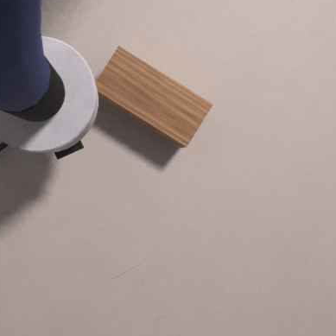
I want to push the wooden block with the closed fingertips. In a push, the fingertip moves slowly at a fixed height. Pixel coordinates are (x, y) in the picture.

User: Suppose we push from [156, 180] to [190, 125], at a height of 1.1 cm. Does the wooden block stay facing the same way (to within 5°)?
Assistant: No.
